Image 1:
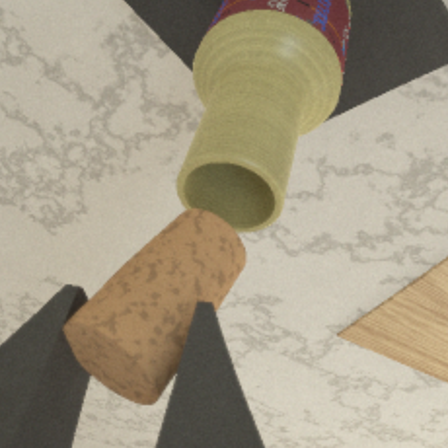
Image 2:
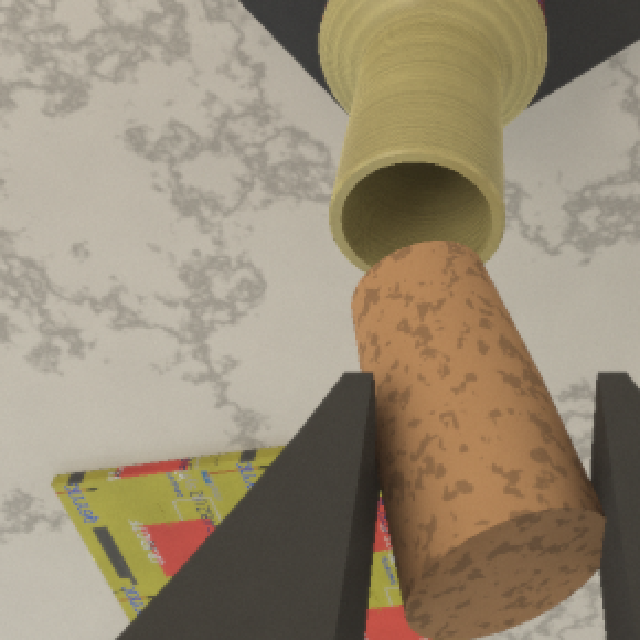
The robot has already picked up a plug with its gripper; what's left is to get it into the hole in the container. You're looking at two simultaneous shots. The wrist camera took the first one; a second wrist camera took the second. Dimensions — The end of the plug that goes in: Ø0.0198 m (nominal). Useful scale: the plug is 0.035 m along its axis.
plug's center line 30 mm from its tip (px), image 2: (496, 529)
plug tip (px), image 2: (419, 290)
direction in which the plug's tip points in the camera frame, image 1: [0.40, -0.63, 0.67]
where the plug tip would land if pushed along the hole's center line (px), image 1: (223, 198)
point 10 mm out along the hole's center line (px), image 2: (411, 276)
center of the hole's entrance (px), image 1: (228, 197)
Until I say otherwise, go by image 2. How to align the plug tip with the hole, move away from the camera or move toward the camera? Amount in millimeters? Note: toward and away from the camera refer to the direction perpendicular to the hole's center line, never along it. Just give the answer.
away, 1 mm
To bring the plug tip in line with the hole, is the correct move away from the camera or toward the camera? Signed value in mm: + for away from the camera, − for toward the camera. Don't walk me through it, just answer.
+1
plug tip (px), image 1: (210, 242)
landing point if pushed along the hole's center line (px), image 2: (425, 220)
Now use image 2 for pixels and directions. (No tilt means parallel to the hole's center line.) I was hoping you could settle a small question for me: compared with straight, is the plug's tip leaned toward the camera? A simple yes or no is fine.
Yes
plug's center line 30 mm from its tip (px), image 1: (123, 347)
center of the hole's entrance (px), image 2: (416, 223)
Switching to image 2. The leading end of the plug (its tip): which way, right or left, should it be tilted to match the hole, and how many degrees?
Right, 19°
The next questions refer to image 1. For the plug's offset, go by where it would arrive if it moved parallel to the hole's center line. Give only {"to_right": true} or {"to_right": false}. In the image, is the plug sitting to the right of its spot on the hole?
{"to_right": false}
